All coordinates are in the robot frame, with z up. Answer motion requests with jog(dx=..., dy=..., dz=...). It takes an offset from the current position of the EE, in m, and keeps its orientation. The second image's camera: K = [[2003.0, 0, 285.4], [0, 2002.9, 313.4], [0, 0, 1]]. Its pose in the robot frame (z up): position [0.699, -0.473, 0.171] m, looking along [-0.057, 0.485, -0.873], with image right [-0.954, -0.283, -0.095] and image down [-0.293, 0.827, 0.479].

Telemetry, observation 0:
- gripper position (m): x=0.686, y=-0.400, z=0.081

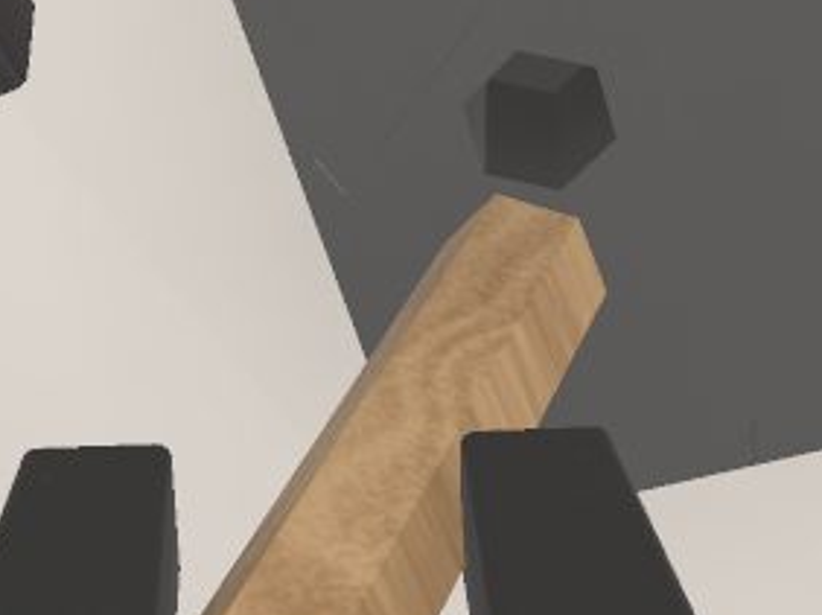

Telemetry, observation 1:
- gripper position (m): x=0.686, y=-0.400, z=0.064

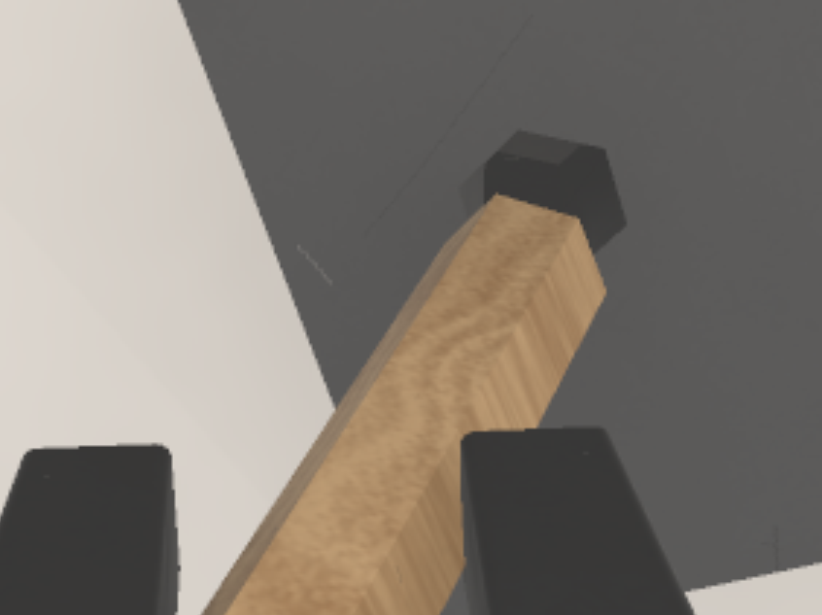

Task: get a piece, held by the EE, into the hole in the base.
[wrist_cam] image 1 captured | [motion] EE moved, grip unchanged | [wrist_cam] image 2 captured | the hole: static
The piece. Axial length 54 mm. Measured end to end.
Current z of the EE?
0.064
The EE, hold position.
jog(dx=0.000, dy=0.000, dz=0.000)
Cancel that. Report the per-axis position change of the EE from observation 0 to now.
x=0.000, y=0.000, z=-0.017
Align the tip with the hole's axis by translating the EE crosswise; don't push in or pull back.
jog(dx=-0.001, dy=-0.002, dz=0.000)
